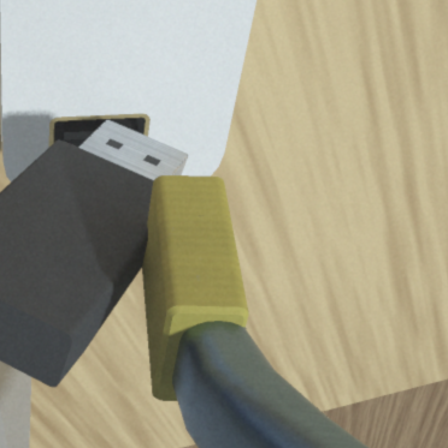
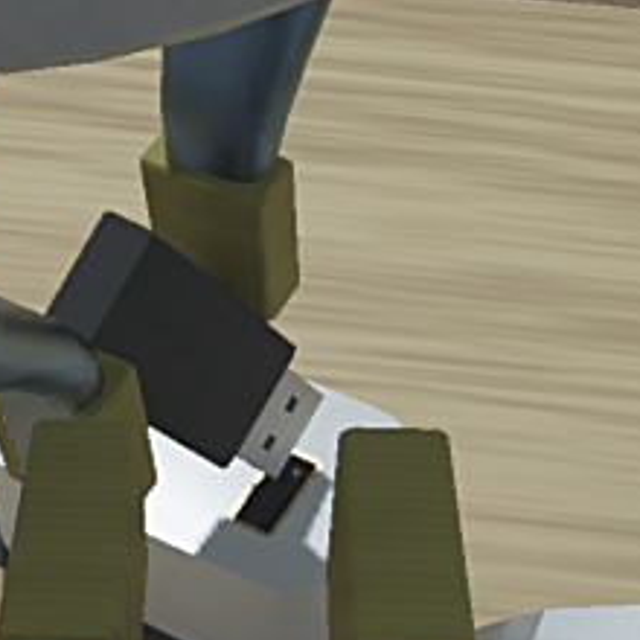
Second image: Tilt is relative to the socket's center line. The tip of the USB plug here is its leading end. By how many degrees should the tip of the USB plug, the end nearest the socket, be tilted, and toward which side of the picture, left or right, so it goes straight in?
26.7° to the left

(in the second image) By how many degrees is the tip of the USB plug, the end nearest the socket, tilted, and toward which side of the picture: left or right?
26.7° to the right

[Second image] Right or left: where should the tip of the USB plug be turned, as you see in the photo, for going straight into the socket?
left

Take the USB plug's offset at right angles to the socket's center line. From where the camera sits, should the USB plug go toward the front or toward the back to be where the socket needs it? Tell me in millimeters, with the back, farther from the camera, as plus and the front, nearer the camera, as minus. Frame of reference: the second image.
-5 mm

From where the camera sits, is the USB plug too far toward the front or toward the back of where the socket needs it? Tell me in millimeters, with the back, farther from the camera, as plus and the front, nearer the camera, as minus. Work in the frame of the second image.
+5 mm

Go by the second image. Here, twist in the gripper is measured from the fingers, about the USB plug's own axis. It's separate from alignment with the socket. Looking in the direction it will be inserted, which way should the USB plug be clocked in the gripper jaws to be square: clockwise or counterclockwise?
Counterclockwise

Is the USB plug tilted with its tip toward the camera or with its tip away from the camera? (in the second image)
It's tilted 21.1° with its tip away from the camera.

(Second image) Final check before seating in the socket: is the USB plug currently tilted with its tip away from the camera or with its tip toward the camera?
It is tilted with its tip 21.1° away from the camera.

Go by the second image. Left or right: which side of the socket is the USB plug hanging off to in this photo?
right

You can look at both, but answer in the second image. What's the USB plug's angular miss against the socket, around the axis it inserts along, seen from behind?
10.1 degrees clockwise

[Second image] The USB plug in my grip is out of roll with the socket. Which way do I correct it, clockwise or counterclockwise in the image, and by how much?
Counterclockwise, by 10.1°.
